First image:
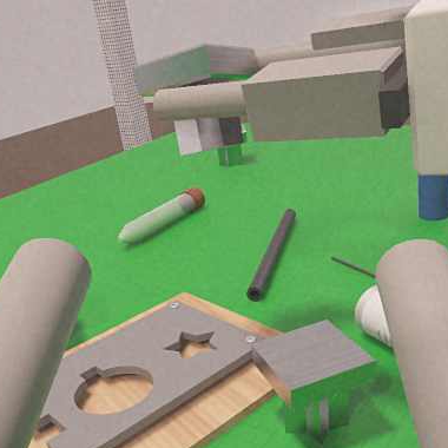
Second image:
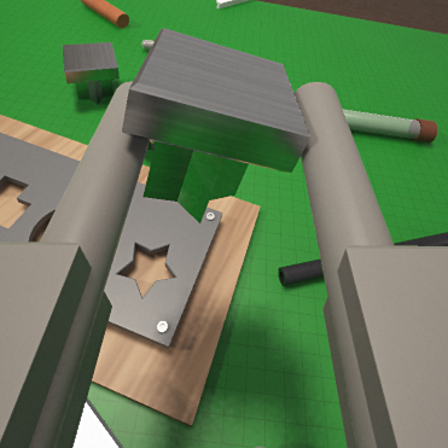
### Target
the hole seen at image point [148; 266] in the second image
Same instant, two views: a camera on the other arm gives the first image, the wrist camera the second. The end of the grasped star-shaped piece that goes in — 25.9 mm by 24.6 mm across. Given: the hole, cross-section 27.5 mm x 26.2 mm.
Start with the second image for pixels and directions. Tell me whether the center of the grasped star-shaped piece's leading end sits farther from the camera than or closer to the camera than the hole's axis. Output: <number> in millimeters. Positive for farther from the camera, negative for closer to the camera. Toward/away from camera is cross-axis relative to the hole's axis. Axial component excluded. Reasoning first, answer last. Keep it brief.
The second image: leading end at [188, 184], hole at [148, 266]
The first image: leading end at [212, 149], hole at [192, 343]
Let g be the gap along the axis, d the offset away from the second image's camera, and s the offset to the right in the second image
s ≈ 13.6 mm
In the second image it looks 19.3 mm out along the axis: 0.42 g + 0.9 d - 0.08 s = 19.3
In the first image it looks 76.1 mm out along the axis: 0.86 g + 0.26 d + 0.45 s = 76.1
Solving: g = 86.8 mm, d = -17.8 mm
=> -17.8
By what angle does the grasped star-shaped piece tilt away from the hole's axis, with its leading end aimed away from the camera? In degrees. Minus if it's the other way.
-9
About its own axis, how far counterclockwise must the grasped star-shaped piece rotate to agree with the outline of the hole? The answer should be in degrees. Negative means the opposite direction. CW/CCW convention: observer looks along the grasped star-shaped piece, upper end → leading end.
-17
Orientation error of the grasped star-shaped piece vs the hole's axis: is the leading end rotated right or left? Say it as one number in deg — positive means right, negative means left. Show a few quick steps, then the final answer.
Leading end at [188, 184]
30 mm back along its center line: [219, 91]
If it were straight, that would be at [195, 100]
The difference has a component of 25.5 px right
At about 4.43 px/mm, that's 25.5 / 4.43 = 5.8 mm
Its upper end leans asin(5.8 / 30) = 11° that way, so its leading end points left
=> -11
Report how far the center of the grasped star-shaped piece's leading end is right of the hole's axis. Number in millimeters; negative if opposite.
13.6
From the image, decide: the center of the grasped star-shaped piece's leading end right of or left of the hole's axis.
Right
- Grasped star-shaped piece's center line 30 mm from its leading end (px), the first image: [197, 71]
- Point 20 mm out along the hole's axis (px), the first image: [185, 306]
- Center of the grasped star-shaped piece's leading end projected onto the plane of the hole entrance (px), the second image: [178, 302]
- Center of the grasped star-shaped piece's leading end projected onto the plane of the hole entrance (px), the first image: [237, 331]
